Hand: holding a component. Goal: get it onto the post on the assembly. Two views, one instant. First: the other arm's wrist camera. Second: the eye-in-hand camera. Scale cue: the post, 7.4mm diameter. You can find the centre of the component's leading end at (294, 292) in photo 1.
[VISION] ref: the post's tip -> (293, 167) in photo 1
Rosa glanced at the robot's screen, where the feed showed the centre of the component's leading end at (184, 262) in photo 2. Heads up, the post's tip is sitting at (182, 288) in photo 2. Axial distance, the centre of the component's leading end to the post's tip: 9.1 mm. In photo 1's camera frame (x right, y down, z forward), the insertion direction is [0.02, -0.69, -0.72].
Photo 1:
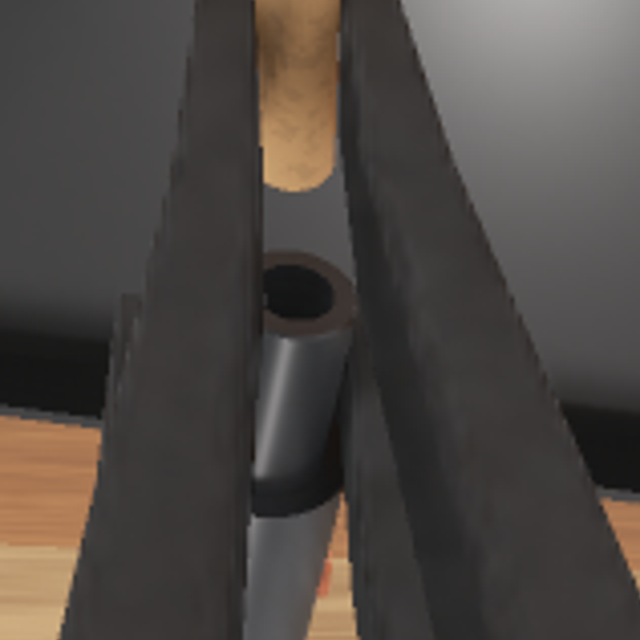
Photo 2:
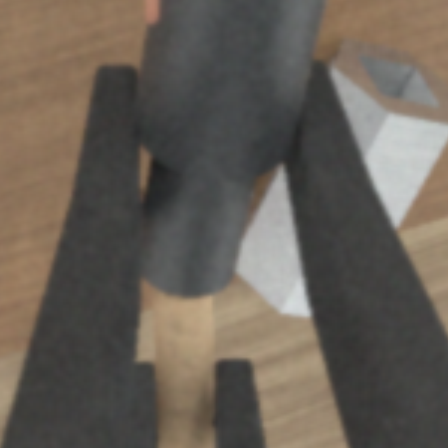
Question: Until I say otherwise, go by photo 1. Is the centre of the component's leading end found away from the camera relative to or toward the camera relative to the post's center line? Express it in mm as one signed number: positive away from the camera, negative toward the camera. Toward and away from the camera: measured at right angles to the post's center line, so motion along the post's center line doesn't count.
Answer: -7.2

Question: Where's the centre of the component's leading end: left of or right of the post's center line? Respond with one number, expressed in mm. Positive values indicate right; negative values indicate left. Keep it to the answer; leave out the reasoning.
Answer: 0.3

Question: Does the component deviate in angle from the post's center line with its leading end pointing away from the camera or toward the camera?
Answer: away

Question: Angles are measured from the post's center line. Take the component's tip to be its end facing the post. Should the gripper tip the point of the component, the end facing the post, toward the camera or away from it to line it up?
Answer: Toward the camera

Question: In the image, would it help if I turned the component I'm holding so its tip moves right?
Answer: No

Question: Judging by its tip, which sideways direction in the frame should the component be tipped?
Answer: Left

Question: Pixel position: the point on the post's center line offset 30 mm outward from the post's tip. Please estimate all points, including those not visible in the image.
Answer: (289, 365)

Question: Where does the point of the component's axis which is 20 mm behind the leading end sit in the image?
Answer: (262, 442)

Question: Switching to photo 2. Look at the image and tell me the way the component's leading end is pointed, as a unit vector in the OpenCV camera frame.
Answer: [-0.16, 0.78, 0.60]

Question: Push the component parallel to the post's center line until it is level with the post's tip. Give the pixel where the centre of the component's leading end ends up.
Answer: (185, 324)

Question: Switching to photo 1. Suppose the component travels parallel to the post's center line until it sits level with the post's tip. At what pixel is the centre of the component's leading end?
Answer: (295, 227)

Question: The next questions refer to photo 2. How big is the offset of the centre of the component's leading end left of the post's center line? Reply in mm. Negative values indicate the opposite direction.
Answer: -0.3
